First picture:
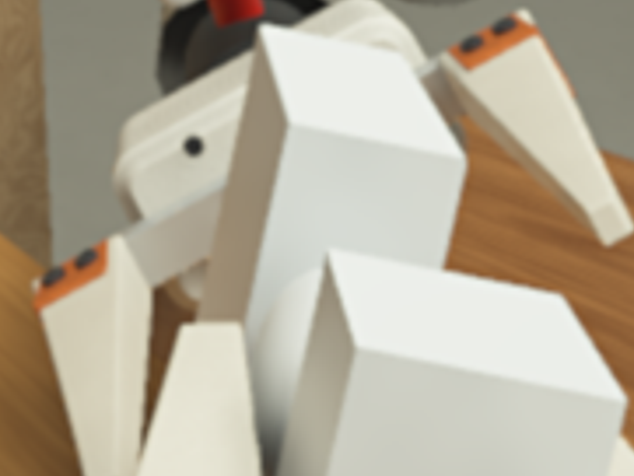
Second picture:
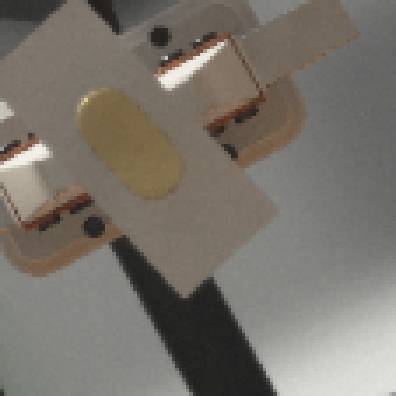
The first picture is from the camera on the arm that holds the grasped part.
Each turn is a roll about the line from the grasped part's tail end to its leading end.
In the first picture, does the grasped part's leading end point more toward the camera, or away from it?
away

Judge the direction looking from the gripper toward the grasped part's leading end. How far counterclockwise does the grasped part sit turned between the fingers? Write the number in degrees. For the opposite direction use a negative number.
-14

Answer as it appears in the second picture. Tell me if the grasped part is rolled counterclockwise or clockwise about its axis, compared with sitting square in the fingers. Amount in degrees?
14° counterclockwise

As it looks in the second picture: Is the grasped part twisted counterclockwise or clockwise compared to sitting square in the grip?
counterclockwise
